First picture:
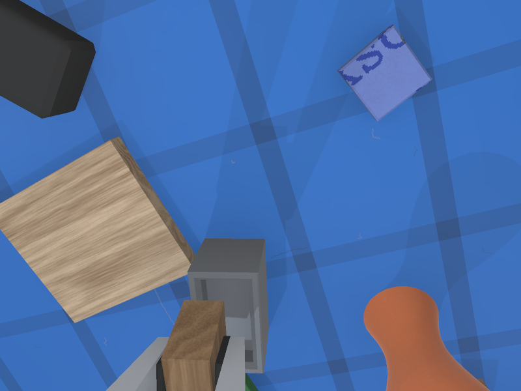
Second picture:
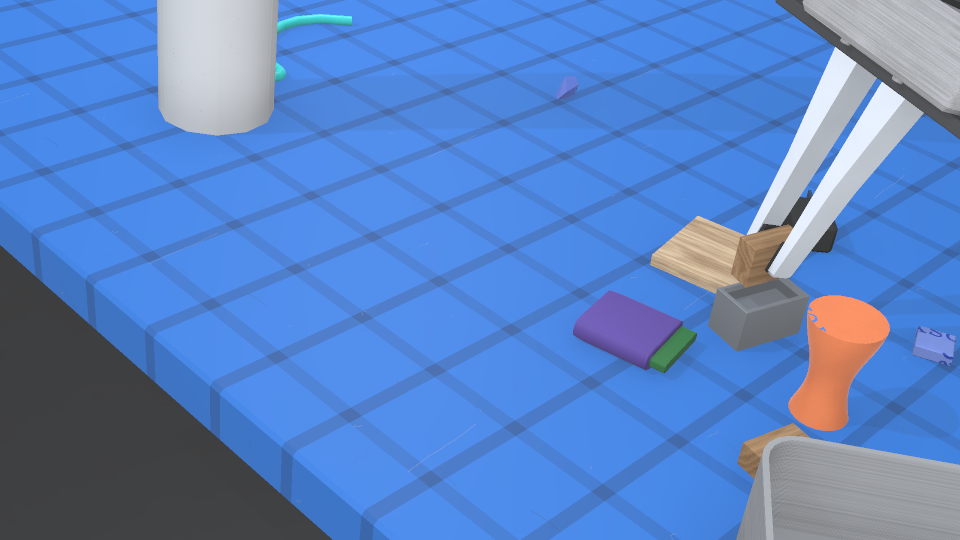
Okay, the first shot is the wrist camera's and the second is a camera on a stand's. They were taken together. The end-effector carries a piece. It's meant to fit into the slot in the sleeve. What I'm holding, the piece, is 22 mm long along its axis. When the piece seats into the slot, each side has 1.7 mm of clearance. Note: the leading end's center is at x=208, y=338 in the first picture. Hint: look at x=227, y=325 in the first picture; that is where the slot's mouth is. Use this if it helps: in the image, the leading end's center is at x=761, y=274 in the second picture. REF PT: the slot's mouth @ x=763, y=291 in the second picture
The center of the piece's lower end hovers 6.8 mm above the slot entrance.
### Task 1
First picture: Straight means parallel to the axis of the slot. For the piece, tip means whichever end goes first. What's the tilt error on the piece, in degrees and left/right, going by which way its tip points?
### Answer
3° left

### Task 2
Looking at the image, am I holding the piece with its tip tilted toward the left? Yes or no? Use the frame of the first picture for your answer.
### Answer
Yes

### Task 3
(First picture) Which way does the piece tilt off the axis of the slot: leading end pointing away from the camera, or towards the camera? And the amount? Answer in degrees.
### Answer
Towards, 1 deg

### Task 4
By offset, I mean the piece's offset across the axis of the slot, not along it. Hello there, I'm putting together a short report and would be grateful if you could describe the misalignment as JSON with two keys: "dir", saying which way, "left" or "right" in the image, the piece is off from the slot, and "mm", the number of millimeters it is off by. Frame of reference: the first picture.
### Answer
{"dir": "left", "mm": 4.6}

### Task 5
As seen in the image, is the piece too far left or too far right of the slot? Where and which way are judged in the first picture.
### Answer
Too far left
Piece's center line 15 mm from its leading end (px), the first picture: x=197, y=379
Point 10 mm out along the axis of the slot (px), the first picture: x=220, y=348
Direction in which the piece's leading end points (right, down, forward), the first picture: [0.07, -0.37, 0.93]
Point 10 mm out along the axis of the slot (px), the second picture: x=768, y=274
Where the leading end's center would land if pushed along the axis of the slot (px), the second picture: x=758, y=286
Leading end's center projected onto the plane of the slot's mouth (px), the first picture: x=212, y=323

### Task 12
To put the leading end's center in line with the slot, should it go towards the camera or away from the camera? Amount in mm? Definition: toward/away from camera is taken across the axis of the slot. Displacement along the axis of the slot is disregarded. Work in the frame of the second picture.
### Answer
Towards, 3.6 mm

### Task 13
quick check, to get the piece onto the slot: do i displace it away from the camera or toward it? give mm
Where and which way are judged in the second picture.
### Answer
toward the camera, 3.6 mm

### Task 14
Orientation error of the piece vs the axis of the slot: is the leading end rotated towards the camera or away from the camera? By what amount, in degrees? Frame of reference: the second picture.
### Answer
Away, 3 deg

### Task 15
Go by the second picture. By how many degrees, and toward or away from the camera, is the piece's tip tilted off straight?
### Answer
3 degrees, away from the camera.
